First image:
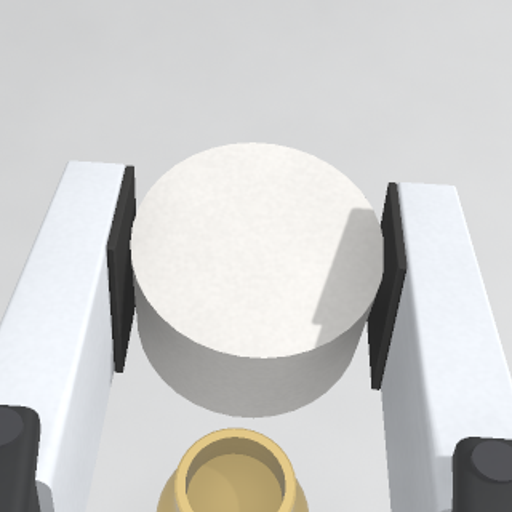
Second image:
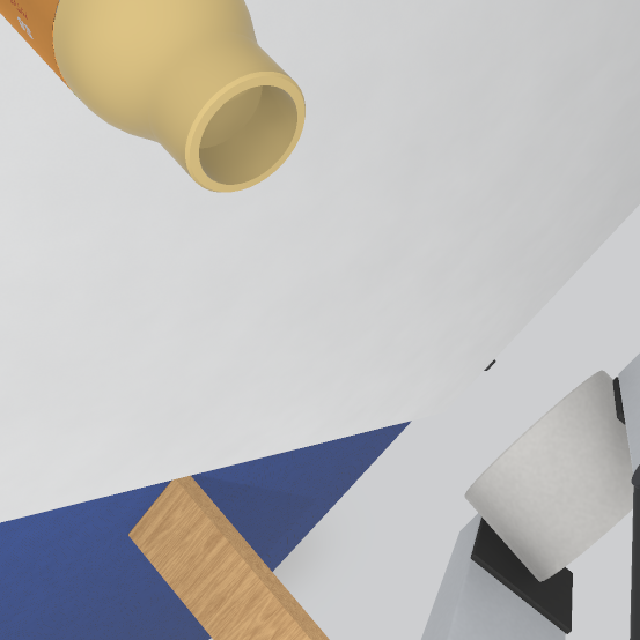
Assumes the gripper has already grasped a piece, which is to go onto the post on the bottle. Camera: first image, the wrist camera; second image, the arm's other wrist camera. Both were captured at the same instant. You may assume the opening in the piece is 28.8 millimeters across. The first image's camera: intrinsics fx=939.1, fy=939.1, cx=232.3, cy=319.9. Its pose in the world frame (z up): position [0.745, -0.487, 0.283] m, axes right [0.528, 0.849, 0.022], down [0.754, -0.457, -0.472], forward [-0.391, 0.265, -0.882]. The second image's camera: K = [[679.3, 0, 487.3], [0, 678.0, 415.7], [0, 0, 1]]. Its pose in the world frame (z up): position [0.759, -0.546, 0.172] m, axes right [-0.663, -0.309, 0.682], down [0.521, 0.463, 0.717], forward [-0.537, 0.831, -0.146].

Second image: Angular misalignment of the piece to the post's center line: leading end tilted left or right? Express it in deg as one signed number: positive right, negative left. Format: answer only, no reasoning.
1

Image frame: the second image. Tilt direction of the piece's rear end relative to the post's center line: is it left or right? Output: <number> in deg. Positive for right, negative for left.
-1

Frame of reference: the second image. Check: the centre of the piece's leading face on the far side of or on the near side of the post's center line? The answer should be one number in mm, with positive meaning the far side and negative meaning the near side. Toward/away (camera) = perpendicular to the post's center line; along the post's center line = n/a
0
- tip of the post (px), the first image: (235,484)
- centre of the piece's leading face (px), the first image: (248,314)
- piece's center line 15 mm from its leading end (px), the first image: (256,260)
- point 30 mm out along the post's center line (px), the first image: (239,434)
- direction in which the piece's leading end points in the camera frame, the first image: [-0.05, 0.47, 0.88]
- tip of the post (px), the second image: (250,137)
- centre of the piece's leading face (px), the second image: (533,433)
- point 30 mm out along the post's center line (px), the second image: (352,243)
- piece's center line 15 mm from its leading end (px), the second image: (592,498)
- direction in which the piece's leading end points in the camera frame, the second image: [-0.67, -0.73, 0.13]
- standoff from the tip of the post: 79 mm
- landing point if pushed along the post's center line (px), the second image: (249,137)
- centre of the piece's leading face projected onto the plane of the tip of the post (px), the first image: (235,485)

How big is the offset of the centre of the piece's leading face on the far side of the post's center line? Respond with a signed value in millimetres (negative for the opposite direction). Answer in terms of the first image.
0
